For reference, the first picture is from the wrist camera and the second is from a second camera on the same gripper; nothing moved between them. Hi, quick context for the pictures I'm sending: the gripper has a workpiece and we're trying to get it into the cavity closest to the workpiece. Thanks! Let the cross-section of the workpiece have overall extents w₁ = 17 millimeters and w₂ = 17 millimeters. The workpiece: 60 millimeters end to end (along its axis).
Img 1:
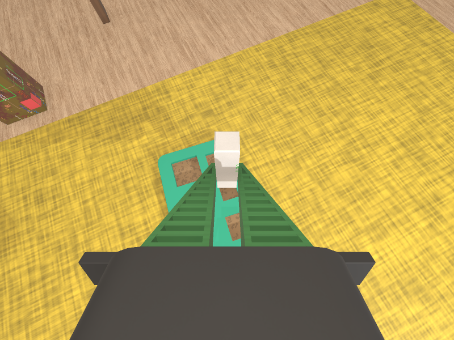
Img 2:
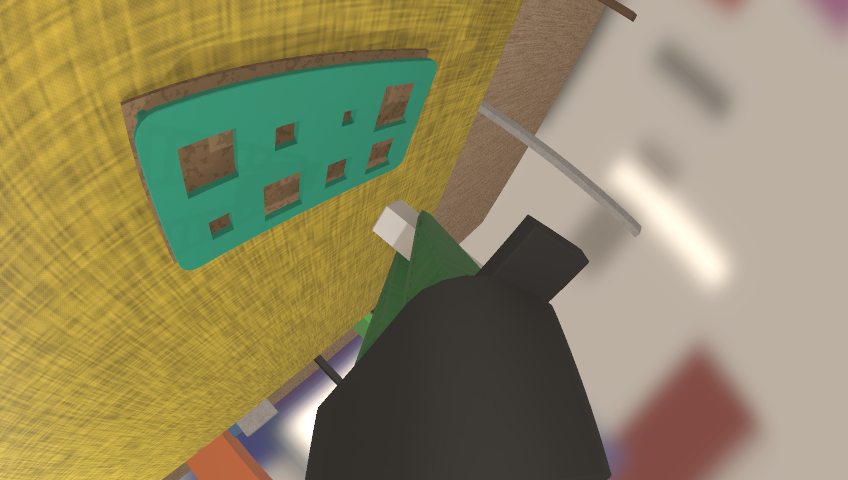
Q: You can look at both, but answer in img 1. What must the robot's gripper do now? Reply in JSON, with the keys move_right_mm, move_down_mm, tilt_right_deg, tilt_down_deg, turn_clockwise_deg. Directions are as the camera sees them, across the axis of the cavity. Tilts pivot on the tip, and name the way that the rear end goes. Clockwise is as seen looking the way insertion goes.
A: {"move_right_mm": 0.8, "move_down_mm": 0.1, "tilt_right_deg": -2, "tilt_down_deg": 8, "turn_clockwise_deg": -18}
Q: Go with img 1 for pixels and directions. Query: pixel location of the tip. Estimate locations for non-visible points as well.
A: [227, 179]
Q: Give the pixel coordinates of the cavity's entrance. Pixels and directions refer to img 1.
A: [228, 191]
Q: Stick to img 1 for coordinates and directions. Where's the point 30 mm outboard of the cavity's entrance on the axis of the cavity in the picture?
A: [228, 183]
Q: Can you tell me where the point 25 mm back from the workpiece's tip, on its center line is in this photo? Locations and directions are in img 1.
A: [227, 166]
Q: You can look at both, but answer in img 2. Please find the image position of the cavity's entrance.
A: [338, 172]
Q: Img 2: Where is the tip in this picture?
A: [385, 213]
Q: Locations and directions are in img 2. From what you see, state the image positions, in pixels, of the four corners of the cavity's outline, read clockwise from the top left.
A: [328, 165], [352, 156], [347, 178], [324, 188]
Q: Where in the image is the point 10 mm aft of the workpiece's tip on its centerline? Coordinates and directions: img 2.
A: [399, 224]
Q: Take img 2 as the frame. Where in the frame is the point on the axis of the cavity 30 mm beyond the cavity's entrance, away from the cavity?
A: [371, 202]
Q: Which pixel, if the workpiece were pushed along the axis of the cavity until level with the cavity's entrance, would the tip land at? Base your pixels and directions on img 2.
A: [338, 171]
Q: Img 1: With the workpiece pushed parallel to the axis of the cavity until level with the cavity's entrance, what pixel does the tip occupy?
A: [228, 191]
